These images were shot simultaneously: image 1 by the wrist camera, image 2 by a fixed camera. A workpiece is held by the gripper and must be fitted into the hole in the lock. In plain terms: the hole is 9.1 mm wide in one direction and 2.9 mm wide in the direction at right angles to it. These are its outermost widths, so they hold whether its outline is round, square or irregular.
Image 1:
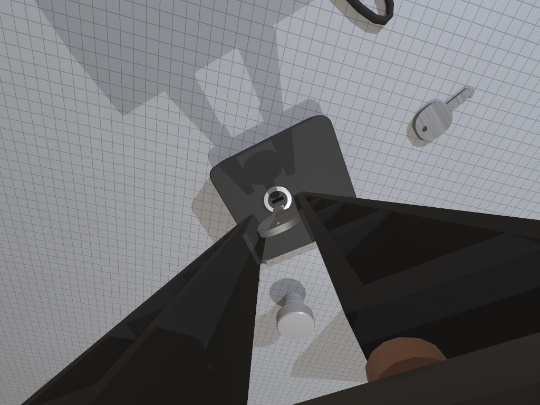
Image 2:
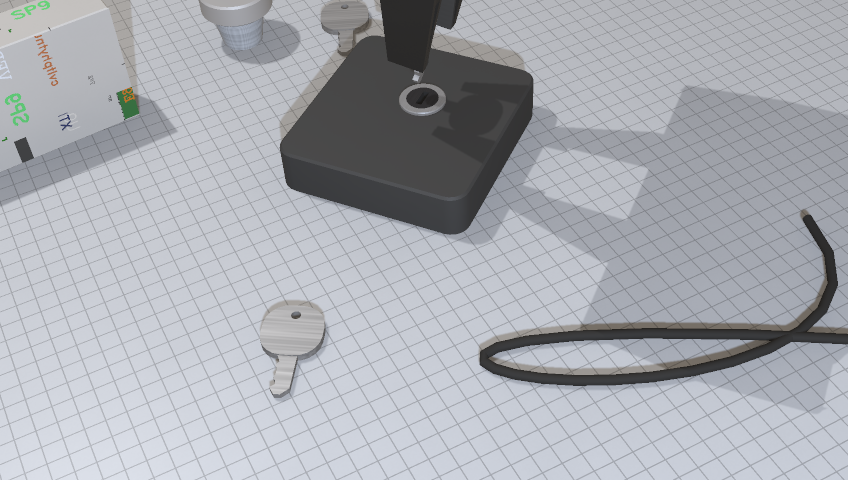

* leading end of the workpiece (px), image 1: (279, 207)
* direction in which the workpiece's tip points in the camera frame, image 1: [0.05, -0.23, 0.97]
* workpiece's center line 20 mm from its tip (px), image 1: (279, 215)
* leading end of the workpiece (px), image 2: (417, 80)
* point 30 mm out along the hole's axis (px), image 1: (279, 217)

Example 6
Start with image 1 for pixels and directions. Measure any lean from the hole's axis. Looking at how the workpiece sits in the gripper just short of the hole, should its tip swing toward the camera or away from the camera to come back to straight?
Its tip should swing 8° toward the camera.

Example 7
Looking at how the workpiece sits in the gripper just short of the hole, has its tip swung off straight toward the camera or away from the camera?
Its tip has swung 8° away from the camera.

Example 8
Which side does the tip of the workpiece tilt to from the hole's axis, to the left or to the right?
right
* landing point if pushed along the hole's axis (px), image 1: (278, 202)
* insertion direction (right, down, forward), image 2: [0.04, 0.69, 0.72]

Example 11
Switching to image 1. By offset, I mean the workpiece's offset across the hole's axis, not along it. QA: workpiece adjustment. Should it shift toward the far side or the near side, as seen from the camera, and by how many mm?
Near side, 1.9 mm

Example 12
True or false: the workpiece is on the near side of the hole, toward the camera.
False
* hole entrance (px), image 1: (277, 200)
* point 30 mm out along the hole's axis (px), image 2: (419, 43)

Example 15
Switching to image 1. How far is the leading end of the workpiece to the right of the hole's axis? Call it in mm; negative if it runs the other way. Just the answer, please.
0.6
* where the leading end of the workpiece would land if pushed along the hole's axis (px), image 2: (418, 96)
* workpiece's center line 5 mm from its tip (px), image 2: (418, 72)
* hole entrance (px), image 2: (422, 97)

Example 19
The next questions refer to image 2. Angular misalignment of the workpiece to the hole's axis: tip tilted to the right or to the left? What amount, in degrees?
7° left
